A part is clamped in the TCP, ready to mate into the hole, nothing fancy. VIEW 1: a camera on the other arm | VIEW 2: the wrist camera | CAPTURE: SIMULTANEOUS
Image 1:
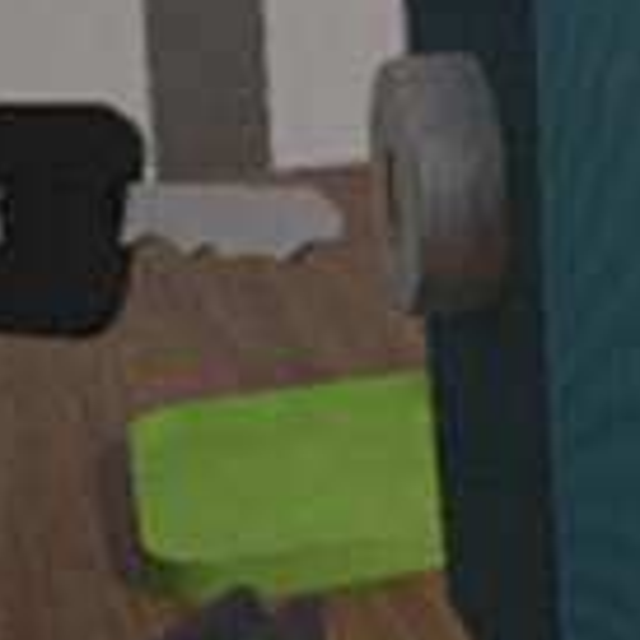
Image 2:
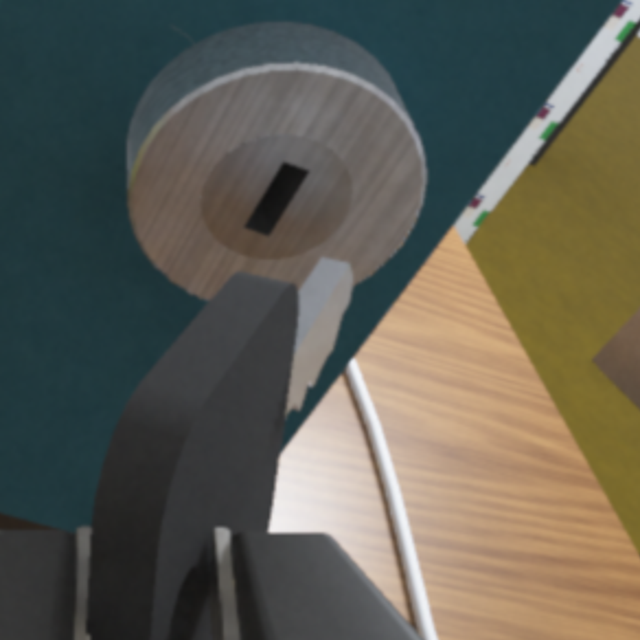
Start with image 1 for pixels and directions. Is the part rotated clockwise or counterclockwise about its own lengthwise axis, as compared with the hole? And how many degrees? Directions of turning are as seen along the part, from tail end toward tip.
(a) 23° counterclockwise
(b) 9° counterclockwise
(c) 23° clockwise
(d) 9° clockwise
a

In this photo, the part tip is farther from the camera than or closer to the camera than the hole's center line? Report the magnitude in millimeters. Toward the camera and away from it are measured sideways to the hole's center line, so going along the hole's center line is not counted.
6.0 mm closer

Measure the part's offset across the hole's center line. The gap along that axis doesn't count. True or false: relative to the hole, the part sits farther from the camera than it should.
False

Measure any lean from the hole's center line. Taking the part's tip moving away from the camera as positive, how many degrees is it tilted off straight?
-27°

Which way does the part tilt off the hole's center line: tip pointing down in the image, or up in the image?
down

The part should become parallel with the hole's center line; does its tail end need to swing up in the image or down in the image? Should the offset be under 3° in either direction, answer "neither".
down
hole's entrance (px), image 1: (391, 187)
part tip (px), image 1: (343, 230)
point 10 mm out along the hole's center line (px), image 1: (292, 197)
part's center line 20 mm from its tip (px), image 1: (156, 222)
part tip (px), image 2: (338, 286)
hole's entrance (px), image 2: (276, 199)
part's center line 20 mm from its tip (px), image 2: (273, 394)
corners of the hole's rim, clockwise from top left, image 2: (283, 160), (310, 170), (269, 236), (243, 227)
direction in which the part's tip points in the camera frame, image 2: [0.43, -0.33, 0.84]
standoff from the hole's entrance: 6.1 mm
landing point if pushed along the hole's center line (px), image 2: (326, 244)
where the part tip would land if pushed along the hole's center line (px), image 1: (405, 223)
